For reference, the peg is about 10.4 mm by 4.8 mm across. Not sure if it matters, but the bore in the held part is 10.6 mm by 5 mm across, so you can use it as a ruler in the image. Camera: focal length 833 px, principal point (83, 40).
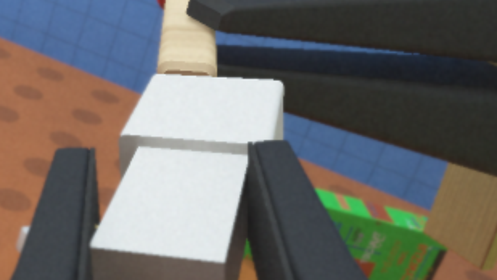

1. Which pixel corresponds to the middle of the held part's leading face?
(217, 118)

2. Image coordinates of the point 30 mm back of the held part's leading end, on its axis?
(180, 227)

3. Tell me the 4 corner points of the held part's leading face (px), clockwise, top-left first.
(152, 72), (283, 79), (282, 164), (155, 154)

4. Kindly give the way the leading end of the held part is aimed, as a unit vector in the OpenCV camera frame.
[0.29, -0.35, 0.89]

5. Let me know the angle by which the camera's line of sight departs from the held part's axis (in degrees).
27°

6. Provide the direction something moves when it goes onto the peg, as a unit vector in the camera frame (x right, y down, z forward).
[0.13, -0.37, 0.92]

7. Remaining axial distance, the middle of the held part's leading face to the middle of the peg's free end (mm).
17.7 mm

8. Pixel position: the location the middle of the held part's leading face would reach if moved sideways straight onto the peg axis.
(184, 124)

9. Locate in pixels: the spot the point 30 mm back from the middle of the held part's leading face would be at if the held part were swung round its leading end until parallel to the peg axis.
(221, 234)

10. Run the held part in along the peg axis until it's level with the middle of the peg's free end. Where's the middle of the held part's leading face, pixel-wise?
(215, 71)

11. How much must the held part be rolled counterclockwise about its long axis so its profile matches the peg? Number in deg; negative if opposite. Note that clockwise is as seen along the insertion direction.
-5

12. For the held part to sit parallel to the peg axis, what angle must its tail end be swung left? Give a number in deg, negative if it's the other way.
-9

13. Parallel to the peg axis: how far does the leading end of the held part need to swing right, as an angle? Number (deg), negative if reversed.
-9

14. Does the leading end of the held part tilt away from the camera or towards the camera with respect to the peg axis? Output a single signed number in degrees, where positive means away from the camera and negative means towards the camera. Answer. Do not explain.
1

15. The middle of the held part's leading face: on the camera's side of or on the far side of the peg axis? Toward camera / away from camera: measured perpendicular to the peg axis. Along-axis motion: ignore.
camera's side

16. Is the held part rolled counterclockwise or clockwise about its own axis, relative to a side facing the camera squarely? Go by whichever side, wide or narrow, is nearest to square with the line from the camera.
counterclockwise
